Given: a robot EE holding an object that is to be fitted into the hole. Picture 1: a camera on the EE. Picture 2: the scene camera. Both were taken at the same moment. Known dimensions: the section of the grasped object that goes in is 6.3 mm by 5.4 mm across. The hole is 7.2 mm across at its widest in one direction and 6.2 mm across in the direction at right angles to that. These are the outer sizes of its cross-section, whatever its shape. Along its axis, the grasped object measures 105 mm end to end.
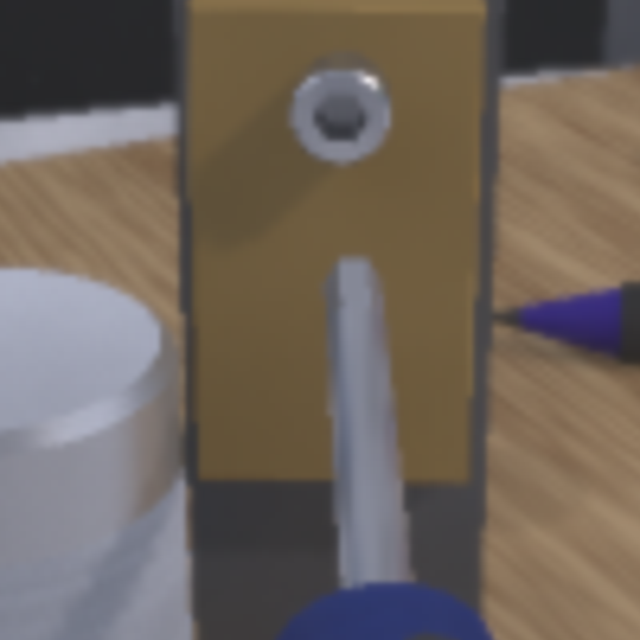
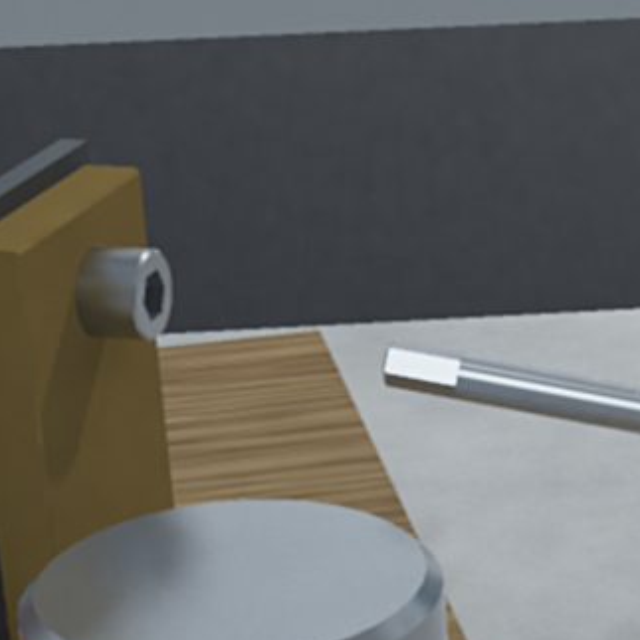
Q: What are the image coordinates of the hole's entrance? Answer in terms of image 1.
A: (340, 118)

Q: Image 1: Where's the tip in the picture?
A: (352, 279)

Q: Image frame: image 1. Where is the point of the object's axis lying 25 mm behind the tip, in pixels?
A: (362, 410)

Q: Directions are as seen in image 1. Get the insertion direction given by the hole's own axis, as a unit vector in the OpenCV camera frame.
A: [-0.06, -0.40, 0.91]

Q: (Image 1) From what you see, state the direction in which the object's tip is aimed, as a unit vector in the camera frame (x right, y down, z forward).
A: [-0.12, -0.54, 0.83]

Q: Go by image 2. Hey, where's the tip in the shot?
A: (388, 362)

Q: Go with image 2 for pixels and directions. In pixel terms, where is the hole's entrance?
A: (154, 295)

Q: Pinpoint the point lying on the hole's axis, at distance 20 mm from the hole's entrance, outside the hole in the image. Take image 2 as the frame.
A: (293, 304)

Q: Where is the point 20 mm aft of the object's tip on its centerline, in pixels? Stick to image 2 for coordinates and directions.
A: (533, 390)

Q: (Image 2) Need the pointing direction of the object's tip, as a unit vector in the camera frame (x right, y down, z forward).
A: [-0.98, -0.19, 0.11]

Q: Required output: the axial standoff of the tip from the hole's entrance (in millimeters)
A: 32

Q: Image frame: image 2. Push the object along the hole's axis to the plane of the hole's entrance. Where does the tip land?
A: (168, 347)

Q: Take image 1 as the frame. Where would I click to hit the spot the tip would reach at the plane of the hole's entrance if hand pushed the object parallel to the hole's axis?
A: (361, 182)

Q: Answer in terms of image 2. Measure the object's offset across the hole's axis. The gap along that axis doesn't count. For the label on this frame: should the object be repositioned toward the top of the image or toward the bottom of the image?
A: Top

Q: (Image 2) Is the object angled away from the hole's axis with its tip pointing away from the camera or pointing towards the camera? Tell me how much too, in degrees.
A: 7° towards

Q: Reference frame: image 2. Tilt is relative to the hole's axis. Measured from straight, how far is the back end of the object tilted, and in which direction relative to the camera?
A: 7°, away from the camera

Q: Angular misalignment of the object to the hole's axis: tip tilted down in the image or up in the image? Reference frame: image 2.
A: Up

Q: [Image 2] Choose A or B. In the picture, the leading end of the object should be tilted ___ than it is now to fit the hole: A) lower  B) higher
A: A

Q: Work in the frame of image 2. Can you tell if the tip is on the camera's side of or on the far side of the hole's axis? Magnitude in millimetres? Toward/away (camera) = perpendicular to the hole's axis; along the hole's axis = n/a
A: 5 mm to the far side

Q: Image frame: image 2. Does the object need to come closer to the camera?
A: Yes.
